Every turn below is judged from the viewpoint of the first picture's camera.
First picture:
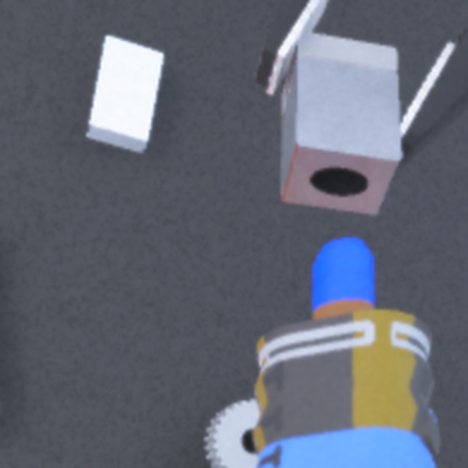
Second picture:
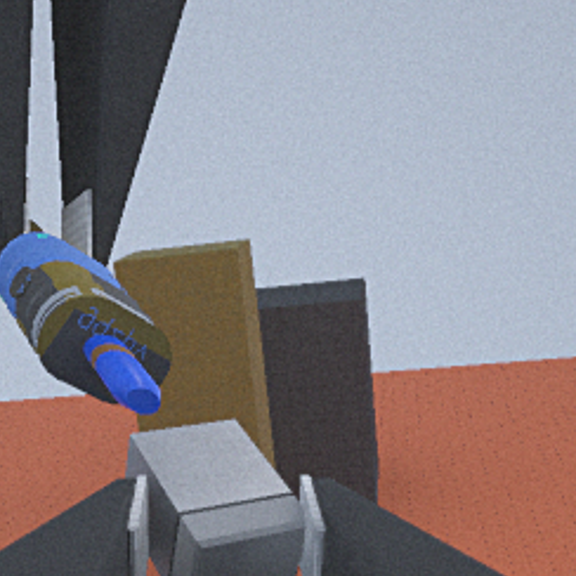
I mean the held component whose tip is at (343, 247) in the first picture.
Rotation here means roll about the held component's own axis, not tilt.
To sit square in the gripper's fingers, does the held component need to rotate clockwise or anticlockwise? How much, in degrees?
Clockwise, 20°
